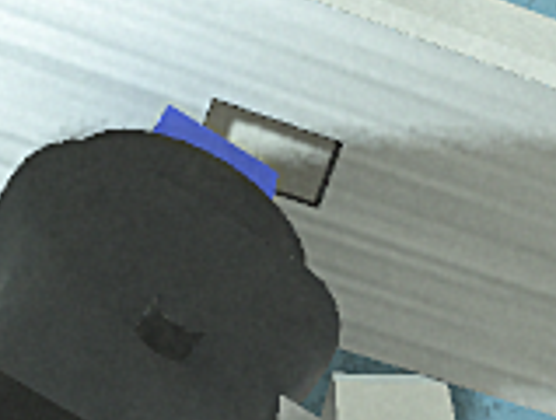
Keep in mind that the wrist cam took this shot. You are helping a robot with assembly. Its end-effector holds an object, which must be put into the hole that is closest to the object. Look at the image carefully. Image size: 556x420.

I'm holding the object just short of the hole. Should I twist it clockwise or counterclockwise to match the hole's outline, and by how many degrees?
Counterclockwise, 12.1 degrees.
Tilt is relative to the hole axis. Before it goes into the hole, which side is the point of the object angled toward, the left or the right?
It's angled toward the right.
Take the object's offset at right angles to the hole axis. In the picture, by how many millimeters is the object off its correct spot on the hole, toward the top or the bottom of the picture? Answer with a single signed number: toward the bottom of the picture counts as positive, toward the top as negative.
-1.2 mm
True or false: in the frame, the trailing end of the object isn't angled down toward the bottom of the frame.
False
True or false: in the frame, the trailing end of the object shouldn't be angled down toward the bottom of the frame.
True
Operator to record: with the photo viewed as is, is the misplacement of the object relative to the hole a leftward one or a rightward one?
Leftward
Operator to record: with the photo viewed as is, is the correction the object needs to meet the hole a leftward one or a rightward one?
Rightward
